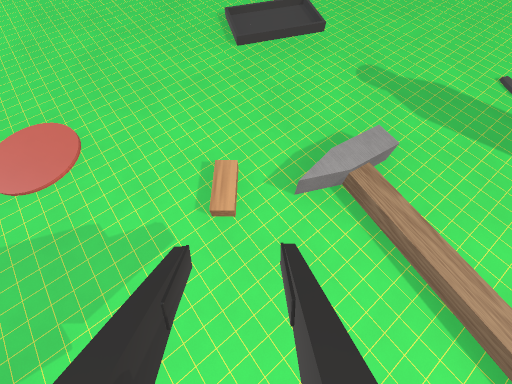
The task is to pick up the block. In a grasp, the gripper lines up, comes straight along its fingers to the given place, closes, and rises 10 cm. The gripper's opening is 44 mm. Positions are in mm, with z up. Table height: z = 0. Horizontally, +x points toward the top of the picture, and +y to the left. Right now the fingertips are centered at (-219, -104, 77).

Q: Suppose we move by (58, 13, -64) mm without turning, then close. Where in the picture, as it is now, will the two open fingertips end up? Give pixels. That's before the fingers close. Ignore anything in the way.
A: (203, 203) and (255, 201)

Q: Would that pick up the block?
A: Yes

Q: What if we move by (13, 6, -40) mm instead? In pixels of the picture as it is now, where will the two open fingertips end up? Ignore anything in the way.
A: (199, 249) and (264, 247)

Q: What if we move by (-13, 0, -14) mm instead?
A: (193, 287) and (278, 285)

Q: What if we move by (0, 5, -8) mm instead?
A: (184, 259) and (269, 256)

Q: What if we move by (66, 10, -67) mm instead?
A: (208, 196) and (258, 195)
